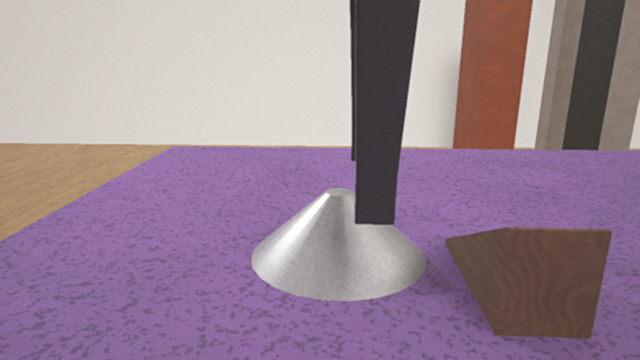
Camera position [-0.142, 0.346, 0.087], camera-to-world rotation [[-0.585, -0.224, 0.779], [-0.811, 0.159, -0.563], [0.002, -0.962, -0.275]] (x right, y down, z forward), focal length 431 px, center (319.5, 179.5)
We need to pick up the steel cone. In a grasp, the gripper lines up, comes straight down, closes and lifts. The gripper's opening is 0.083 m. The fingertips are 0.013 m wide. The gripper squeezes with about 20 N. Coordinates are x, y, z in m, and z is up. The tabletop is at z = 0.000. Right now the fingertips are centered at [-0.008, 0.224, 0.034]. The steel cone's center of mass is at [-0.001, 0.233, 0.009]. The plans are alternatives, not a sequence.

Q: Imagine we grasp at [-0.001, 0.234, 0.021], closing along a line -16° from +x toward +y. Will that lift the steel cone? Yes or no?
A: No

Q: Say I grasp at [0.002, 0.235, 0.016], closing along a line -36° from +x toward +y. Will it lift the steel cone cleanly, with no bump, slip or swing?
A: No

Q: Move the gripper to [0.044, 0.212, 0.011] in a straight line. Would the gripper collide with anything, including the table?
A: Yes
